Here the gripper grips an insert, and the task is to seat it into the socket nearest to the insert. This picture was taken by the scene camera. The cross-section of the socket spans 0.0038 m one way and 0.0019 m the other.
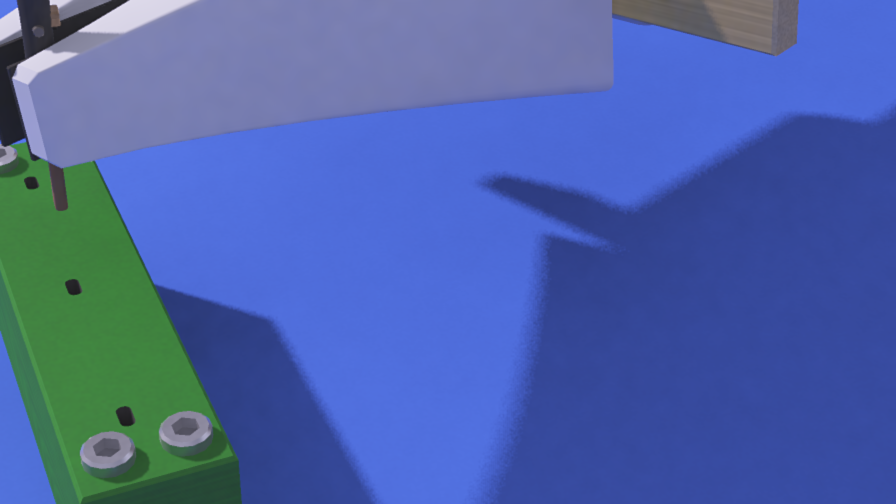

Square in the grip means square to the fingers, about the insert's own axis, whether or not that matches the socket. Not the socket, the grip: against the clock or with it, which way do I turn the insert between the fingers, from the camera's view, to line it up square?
against
